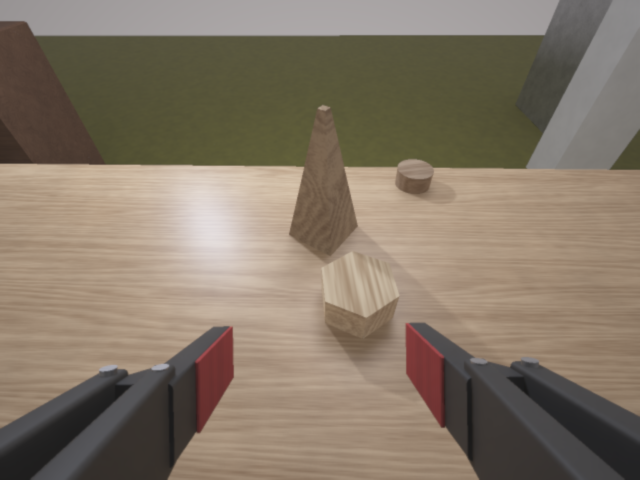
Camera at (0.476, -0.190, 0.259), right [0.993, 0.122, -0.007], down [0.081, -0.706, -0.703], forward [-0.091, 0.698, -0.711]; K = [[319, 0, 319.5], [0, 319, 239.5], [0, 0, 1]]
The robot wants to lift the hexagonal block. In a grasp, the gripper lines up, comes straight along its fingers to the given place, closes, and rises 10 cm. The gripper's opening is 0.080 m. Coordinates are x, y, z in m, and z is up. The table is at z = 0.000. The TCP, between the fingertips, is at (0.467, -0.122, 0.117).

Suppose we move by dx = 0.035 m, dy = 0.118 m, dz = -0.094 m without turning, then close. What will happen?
A finger hits the hexagonal block on the way in.

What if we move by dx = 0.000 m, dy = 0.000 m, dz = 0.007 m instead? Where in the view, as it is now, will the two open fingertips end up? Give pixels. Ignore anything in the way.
(230, 344) and (408, 341)

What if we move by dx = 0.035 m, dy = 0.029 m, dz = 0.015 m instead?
(316, 288) and (480, 285)

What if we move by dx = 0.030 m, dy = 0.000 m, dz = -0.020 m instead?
(300, 376) and (459, 373)

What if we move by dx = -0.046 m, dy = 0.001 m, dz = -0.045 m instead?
(172, 376) and (310, 373)

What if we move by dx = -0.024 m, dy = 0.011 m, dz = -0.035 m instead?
(211, 356) and (350, 353)

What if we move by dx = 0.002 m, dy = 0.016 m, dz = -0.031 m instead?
(256, 350) and (397, 347)

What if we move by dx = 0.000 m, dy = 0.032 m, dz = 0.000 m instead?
(252, 294) and (401, 291)
